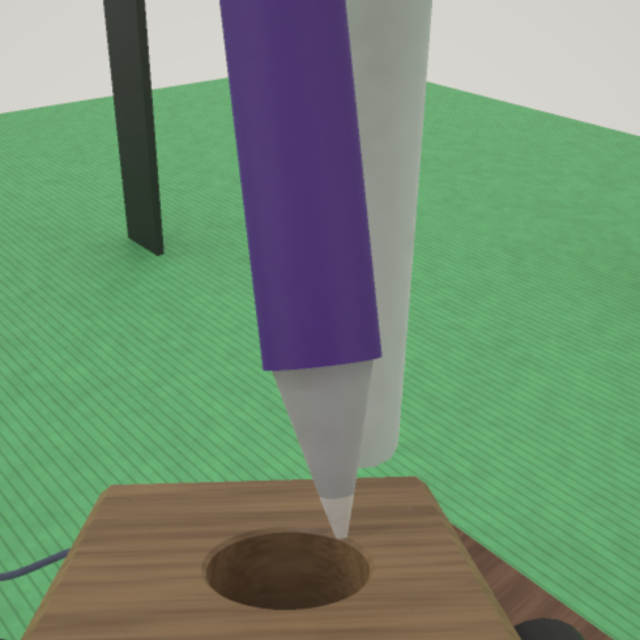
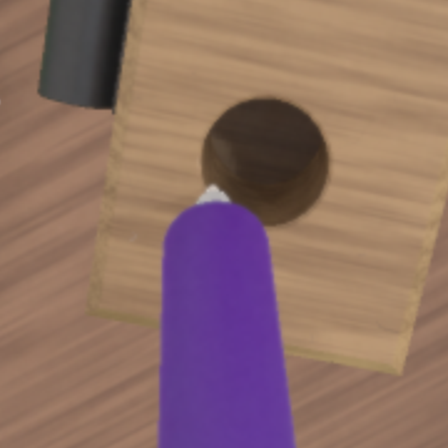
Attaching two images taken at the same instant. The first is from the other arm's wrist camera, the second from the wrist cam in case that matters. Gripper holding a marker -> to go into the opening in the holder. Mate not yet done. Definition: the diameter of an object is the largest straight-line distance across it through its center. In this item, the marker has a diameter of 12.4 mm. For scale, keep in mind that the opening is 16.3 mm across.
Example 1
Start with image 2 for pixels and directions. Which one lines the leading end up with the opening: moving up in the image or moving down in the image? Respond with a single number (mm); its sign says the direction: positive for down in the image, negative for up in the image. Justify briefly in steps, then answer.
Leading end at (213, 190), opening at (264, 164)
Gap along the axis ≈ 0.6 mm
Pushed straight in, it lands at (213, 189)
Its miss has a component of 24.7 px down in the image
Scale that way ≈ 7.87 px/mm
Offset = 24.7 / 7.87 = 3.1 mm
Answer: -3.1
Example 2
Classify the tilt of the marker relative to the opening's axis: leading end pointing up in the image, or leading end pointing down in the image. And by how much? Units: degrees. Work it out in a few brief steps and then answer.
Leading end at (213, 190)
50 mm back along its center line: (223, 386)
If it were straight, that would be at (190, 302)
The difference has a component of 87.1 px down in the image
At about 9.96 px/mm, that's 87.1 / 9.96 = 8.7 mm
Its tail end leans asin(8.7 / 50) = 10° that way, so its leading end points up in the image
Answer: up, 10°
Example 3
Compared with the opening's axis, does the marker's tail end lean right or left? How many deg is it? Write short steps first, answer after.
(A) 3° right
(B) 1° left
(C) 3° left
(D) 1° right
Leading end at (213, 190)
50 mm back along its center line: (223, 386)
If it were straight, that would be at (190, 302)
The difference has a component of 30.6 px right
At about 10.45 px/mm, that's 30.6 / 10.45 = 2.9 mm
Its tail end leans asin(2.9 / 50) = 3° that way, so its leading end points left
Answer: A
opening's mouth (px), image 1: (287, 563)
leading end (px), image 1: (341, 536)
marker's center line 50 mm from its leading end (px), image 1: (287, 49)
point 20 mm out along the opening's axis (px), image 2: (263, 198)
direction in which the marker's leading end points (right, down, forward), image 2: [-0.07, -0.55, 0.83]
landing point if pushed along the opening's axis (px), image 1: (341, 541)
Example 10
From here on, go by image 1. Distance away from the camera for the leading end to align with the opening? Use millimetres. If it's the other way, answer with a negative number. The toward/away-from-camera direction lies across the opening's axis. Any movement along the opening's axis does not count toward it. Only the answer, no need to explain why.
-4.8
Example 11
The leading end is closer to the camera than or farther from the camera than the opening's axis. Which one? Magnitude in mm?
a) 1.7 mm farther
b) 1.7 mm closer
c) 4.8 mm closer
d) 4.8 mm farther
d
